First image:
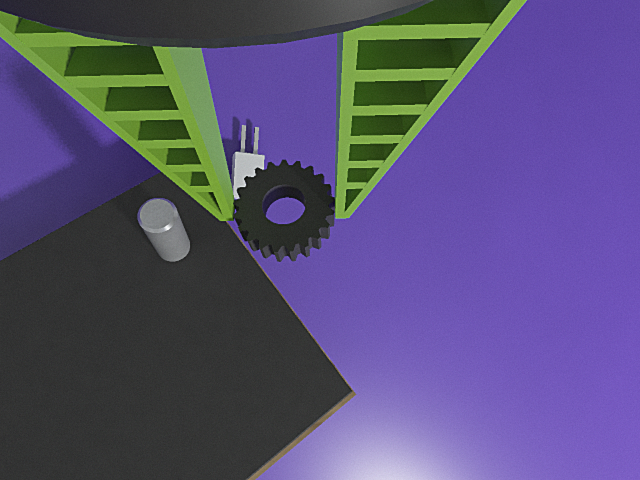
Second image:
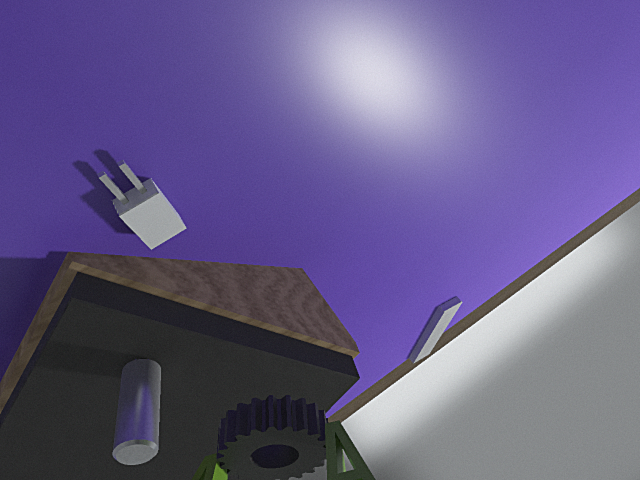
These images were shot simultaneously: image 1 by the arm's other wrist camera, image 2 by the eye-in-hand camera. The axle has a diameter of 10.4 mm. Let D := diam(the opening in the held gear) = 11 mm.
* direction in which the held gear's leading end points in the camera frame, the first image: [0.03, 0.36, 0.93]
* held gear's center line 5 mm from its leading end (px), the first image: (284, 208)
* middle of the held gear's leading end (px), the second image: (274, 425)
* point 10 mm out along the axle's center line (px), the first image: (148, 197)
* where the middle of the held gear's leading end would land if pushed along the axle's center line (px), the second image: (270, 405)
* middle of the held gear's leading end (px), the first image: (286, 216)
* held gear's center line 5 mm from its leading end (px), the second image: (274, 446)
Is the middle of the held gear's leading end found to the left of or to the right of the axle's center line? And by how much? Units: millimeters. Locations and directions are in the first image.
33.2 mm right
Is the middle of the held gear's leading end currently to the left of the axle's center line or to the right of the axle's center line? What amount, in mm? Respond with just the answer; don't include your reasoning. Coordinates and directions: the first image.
33.2 mm right
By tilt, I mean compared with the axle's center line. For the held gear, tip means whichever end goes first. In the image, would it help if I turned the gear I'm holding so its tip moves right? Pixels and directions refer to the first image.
No
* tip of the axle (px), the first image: (156, 213)
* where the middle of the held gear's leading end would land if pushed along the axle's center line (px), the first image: (285, 224)
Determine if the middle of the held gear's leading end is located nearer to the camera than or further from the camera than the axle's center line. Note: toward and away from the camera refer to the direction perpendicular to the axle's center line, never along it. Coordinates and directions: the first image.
nearer
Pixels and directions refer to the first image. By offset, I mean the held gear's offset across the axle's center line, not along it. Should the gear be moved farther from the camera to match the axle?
Yes
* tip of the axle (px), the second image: (135, 454)
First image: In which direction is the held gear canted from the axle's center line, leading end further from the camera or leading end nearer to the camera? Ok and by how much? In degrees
2° nearer
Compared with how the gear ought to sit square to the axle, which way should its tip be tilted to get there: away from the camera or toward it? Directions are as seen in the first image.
Away from the camera
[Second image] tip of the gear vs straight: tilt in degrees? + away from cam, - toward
-3°
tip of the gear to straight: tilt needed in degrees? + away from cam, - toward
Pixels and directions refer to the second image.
+3°
